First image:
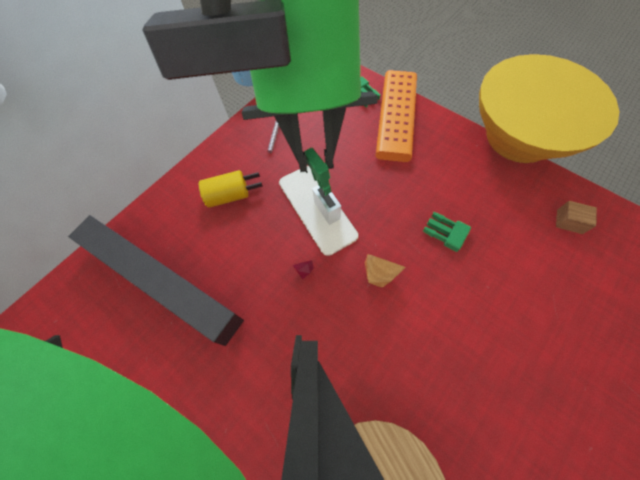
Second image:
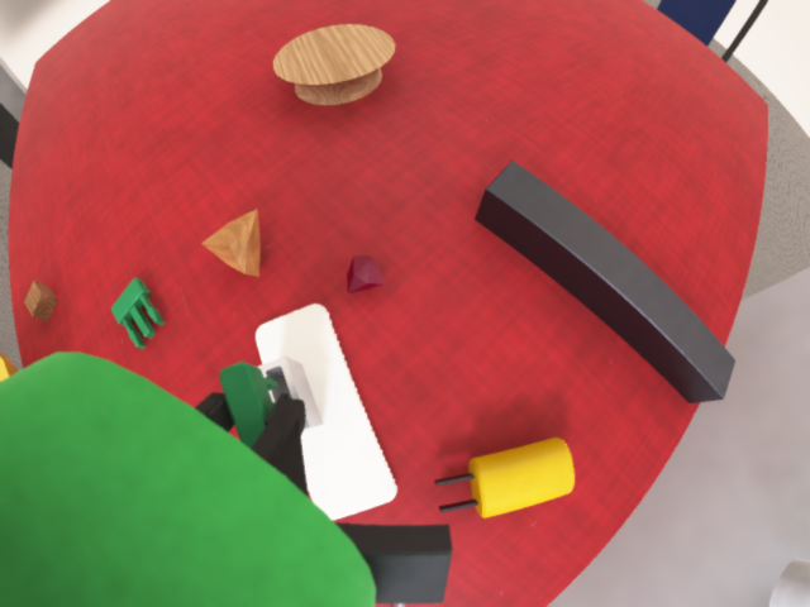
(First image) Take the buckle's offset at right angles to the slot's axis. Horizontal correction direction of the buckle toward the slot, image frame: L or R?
R

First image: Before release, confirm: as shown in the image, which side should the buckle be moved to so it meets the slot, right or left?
Right

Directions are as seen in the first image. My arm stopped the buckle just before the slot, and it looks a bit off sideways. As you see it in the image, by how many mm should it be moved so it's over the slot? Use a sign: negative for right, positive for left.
-2.8 mm

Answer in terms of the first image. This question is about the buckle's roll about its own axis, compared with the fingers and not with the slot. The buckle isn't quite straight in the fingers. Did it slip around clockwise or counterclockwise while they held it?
It slipped around counterclockwise, 23 degrees.

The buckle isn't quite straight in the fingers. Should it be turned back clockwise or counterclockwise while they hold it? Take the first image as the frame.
It should be turned back clockwise, 23 degrees.

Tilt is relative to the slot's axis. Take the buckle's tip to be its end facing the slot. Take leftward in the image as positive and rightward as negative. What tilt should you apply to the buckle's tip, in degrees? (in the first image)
7°

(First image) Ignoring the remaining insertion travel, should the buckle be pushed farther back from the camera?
No.
